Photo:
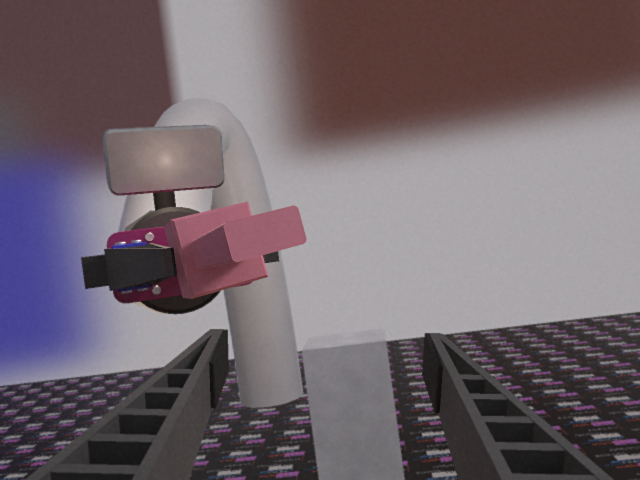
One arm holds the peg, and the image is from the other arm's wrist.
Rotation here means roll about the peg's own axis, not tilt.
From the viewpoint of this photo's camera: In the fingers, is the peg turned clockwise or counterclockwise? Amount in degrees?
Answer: counterclockwise, 7°
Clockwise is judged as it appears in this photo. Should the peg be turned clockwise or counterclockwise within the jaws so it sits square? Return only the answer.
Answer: clockwise
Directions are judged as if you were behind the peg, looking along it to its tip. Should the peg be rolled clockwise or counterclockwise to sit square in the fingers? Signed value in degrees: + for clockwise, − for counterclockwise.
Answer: -7
